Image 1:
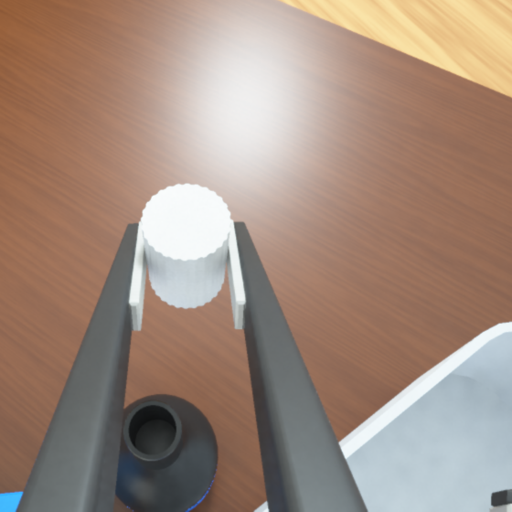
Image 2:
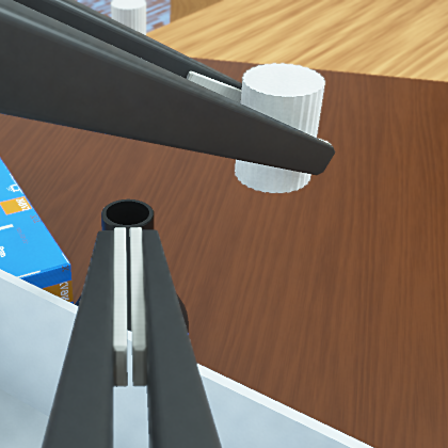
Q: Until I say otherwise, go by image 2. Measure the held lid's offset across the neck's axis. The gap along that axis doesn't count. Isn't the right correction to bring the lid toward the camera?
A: Yes

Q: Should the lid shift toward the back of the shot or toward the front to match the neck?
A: Toward the front

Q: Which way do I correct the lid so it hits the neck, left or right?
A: left

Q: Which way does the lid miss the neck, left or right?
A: right

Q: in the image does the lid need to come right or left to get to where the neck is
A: left
